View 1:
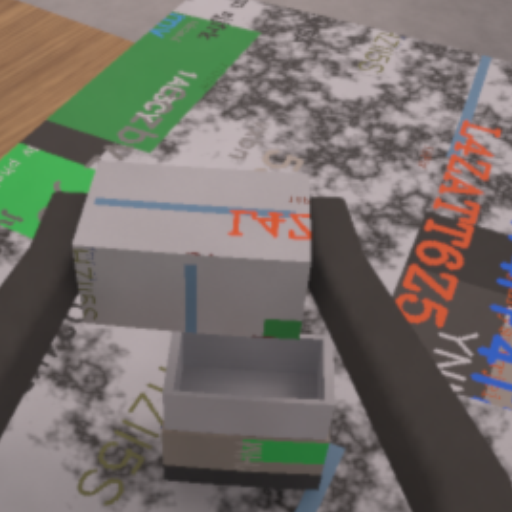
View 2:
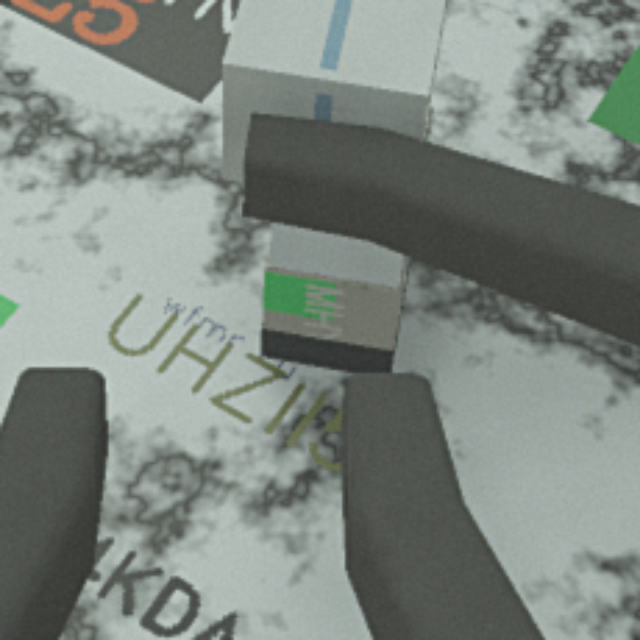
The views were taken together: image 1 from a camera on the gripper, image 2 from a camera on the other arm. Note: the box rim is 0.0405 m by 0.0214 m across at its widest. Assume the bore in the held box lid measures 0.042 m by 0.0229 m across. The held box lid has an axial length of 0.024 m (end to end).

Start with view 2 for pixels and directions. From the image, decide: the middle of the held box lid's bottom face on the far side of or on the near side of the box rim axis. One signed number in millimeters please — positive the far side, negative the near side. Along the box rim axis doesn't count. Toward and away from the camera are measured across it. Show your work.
View 2: leading end at [342, 77], box rim at [359, 122]
View 1: leading end at [196, 287], box rim at [250, 364]
Let g be the gap along the axis, d the offset away from view 2's camera, and s the offset to the right in view 2
s ≈ -3.2 mm
In view 2 it looks 6.4 mm out along the axis: 0.66 g + 0.75 d + 0.01 s = 6.4
In view 1 it looks -13.3 mm across the axis (right is positive): 0.99 d + 0.1 s = -13.3
Solving: g = 24.6 mm, d = -13.1 mm
=> -13.1
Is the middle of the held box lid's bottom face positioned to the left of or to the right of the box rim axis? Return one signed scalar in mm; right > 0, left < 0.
-3.2
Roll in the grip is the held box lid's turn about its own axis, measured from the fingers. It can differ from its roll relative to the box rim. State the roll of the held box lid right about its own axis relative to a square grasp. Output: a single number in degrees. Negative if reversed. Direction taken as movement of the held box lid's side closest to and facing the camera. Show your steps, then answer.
Across its leading end, its midline runs from [253, 63] to [432, 92]
Square in the fingers, that would run from [252, 68] to [432, 87]
So it's rolled about 4° left
=> -4
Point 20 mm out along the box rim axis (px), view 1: [255, 311]
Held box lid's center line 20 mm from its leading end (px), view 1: [196, 222]
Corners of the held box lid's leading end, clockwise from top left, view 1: [106, 239], [299, 252], [299, 340], [84, 323]
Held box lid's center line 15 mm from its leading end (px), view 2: [349, 4]
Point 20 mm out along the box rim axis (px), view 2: [367, 37]
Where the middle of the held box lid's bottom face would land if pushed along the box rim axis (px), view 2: [333, 182]
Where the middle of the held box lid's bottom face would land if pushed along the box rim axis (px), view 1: [196, 354]
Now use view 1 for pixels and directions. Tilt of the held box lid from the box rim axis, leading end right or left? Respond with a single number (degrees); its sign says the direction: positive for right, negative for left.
0
